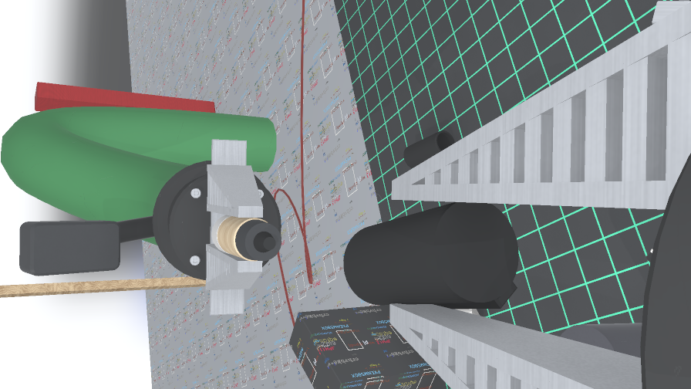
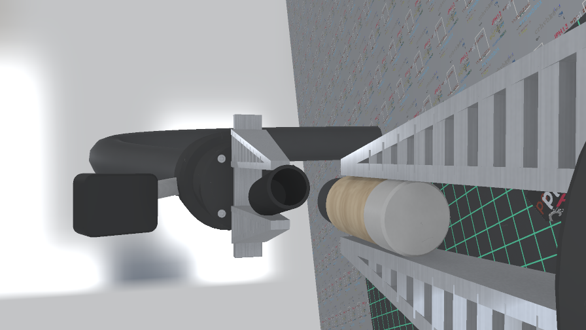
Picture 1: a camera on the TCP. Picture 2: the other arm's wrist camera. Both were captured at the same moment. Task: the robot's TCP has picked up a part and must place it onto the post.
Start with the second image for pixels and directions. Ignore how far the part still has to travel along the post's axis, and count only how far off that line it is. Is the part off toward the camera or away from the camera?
away from the camera

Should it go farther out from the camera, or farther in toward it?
Farther in toward the camera, 6 mm.
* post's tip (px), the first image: (269, 243)
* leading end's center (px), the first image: (378, 264)
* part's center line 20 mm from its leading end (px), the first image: (421, 258)
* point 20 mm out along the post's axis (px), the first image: (289, 248)
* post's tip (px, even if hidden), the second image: (331, 199)
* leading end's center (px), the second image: (288, 186)
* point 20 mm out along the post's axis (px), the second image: (311, 194)
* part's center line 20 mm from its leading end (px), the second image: (277, 192)
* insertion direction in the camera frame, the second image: [0.28, 0.02, -0.96]
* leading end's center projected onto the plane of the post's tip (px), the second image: (348, 199)
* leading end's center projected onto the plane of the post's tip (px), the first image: (285, 242)

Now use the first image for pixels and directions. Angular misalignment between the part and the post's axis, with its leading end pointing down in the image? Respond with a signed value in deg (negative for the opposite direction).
+10.2
